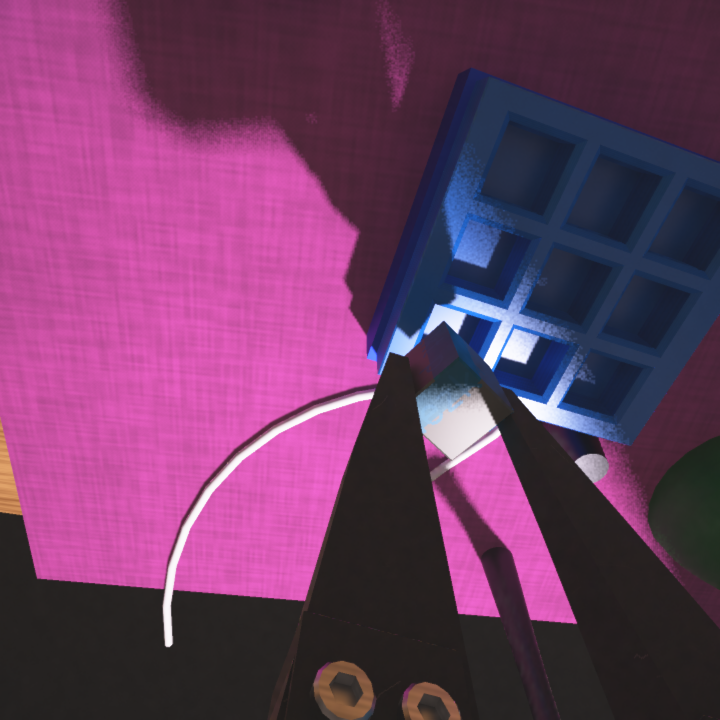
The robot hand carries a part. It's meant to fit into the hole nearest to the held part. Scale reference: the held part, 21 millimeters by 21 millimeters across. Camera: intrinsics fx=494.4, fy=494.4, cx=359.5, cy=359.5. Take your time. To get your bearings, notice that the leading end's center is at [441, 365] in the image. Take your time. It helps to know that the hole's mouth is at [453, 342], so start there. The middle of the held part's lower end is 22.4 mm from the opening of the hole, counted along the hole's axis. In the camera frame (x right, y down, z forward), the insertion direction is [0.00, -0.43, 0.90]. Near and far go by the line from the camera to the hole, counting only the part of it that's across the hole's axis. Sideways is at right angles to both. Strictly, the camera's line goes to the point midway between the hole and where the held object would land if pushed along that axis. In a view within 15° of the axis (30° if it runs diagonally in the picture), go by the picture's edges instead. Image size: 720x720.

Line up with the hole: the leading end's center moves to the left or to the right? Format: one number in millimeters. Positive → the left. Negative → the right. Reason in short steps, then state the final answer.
Leading end at [441, 365], hole at [453, 342]
Gap along the axis ≈ 22.4 mm
Pushed straight in, it lands at [431, 337]
Its miss has a component of 18.4 px to the left
Scale that way ≈ 2.9 px/mm
Offset = 18.4 / 2.9 = 6.3 mm
Answer: -6.3
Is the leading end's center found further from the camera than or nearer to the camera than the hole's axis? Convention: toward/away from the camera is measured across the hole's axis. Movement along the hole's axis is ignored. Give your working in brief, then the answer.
Leading end at [441, 365], hole at [453, 342]
Gap along the axis ≈ 22.4 mm
Pushed straight in, it lands at [431, 337]
Its miss has a component of 13.0 px nearer to the camera
Scale that way ≈ 2.59 px/mm
Offset = 13.0 / 2.59 = 5.0 mm
Answer: nearer
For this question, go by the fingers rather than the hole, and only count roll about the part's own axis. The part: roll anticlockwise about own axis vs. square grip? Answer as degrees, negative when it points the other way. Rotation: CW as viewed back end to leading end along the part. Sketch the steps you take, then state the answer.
Across its leading end, its midline runs from [417, 386] to [465, 344]
Square in the fingers, that would run from [429, 393] to [453, 336]
So it's rolled about 27° clockwise
Answer: -27
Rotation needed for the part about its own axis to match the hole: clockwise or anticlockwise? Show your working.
Across its leading end, its midline runs from [417, 386] to [465, 344]
Matched to the hole, that would run from [429, 393] to [453, 336]
So it's rolled about 27° clockwise
Answer: anticlockwise
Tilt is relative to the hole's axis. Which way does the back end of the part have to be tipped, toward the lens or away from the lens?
Away from the lens
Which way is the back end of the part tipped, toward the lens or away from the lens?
Toward the lens
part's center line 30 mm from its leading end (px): [455, 411]
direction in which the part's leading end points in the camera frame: [0.03, -0.37, 0.93]
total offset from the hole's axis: 8.1 mm
